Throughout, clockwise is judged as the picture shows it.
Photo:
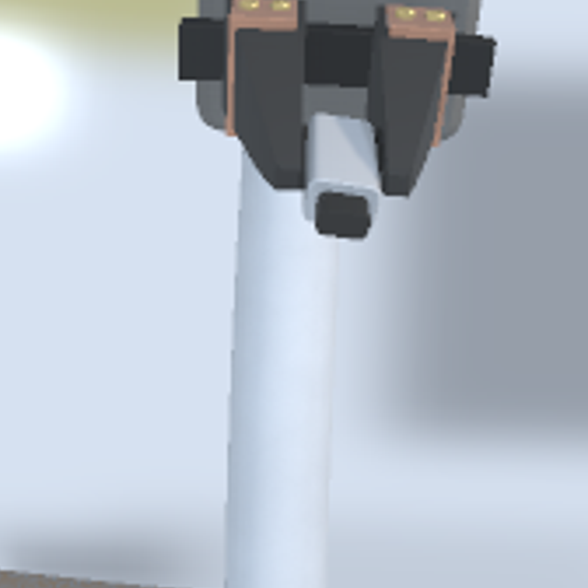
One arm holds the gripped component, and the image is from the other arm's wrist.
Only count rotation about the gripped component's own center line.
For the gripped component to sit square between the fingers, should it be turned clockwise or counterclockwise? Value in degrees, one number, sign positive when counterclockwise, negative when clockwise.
6.6
